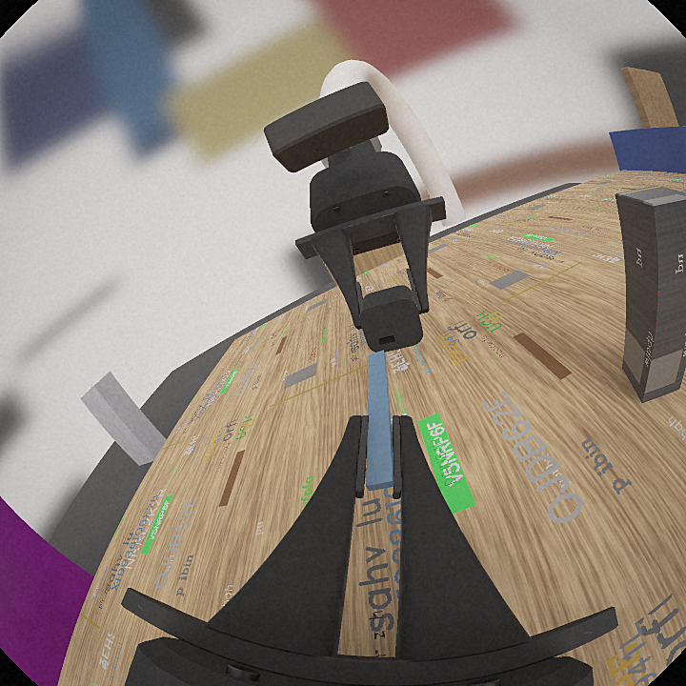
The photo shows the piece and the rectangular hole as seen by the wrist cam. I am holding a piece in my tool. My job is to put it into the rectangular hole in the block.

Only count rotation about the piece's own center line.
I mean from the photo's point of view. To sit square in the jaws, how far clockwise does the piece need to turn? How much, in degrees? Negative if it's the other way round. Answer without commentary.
+19
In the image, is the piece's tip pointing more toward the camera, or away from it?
Away
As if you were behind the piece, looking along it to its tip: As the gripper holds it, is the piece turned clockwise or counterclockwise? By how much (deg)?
Counterclockwise, 19°
